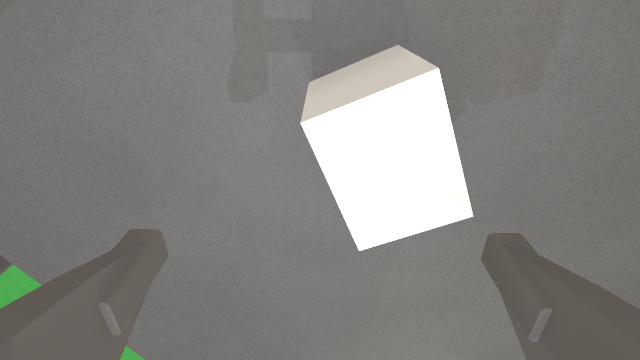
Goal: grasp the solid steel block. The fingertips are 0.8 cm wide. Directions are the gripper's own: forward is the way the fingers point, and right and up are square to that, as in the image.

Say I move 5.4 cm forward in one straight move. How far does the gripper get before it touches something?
About 1.9 cm

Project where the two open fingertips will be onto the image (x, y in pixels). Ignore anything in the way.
[218, 165] and [431, 167]

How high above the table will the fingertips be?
2.2 cm

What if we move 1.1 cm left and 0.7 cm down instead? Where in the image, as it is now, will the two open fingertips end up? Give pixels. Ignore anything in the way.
[136, 260] and [442, 264]

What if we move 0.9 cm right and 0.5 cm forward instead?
[202, 232] and [505, 236]
